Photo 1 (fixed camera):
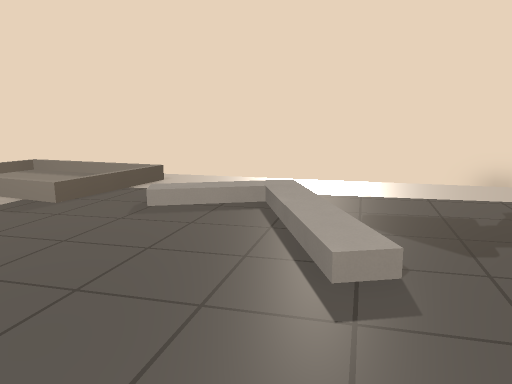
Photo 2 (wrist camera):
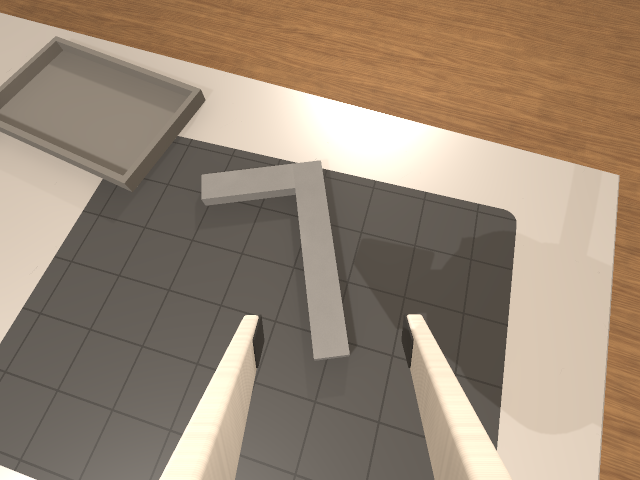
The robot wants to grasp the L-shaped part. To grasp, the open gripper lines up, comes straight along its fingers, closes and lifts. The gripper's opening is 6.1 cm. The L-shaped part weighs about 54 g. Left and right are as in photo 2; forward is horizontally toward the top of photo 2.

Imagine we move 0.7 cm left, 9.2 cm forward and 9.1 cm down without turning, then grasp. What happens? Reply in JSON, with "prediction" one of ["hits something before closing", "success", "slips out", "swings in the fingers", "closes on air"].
{"prediction": "success"}

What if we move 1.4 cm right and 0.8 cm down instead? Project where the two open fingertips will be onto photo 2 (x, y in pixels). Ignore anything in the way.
(296, 330) and (430, 330)

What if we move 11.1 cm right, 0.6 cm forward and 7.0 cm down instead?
(464, 338) and (565, 338)
